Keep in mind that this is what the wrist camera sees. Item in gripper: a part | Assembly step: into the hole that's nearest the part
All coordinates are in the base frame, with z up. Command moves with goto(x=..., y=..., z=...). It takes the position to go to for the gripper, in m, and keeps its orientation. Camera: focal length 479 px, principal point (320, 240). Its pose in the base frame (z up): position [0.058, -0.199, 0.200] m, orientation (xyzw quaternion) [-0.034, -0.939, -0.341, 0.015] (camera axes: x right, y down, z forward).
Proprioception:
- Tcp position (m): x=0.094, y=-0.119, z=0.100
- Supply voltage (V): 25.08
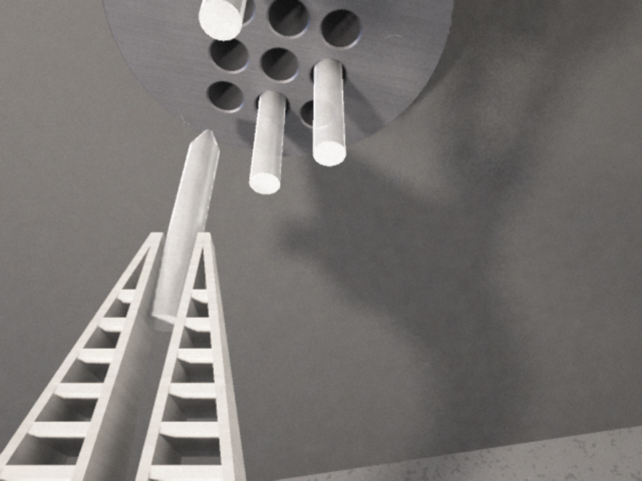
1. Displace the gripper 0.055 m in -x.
goto(x=0.039, y=-0.119, z=0.100)
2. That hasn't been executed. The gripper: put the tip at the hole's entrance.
goto(x=0.090, y=-0.123, z=0.083)
